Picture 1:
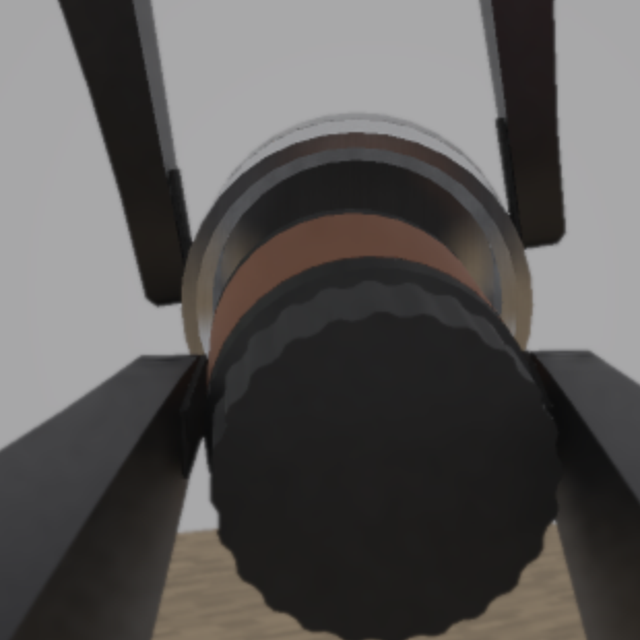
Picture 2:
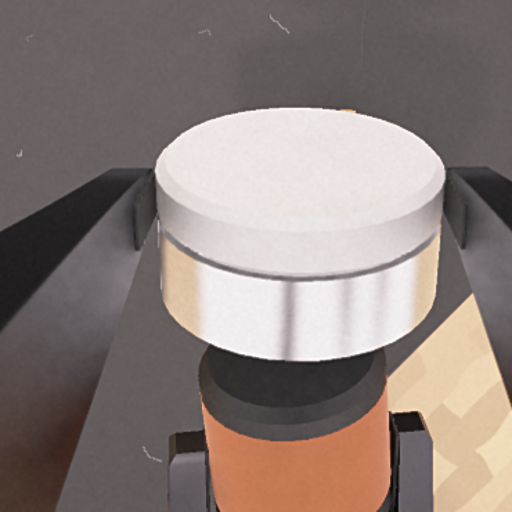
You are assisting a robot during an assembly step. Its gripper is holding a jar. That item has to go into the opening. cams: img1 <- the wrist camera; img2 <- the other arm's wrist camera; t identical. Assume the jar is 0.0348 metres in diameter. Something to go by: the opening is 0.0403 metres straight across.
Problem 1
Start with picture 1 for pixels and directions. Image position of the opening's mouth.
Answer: (357, 307)
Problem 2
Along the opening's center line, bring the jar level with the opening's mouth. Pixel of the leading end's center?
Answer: (349, 309)
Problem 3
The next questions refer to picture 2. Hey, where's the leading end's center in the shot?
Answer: (291, 352)
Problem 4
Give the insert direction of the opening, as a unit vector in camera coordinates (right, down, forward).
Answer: [0.03, -0.92, -0.38]
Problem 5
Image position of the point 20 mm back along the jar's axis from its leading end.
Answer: (298, 438)
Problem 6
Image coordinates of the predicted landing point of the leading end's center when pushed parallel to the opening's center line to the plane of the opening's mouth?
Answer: (292, 278)
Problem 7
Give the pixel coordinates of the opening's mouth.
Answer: (298, 278)
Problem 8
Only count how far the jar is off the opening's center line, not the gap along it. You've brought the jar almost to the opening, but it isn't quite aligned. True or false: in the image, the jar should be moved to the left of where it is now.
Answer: False
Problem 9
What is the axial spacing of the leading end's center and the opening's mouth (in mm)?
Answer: 15.8
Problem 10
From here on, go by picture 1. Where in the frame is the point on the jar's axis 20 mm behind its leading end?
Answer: (362, 389)
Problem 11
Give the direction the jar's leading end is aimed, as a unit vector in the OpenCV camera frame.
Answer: [-0.09, -0.24, 0.97]
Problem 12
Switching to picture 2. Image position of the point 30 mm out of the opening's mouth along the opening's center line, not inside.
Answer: (296, 415)
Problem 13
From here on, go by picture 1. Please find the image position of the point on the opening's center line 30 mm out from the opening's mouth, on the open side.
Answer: (356, 373)
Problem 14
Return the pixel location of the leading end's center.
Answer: (348, 341)
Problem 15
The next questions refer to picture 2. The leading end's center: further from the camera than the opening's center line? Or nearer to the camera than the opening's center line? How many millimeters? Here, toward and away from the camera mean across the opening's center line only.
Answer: 0.1 mm further
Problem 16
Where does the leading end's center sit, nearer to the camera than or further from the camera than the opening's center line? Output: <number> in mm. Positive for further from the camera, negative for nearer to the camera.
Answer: 0.1
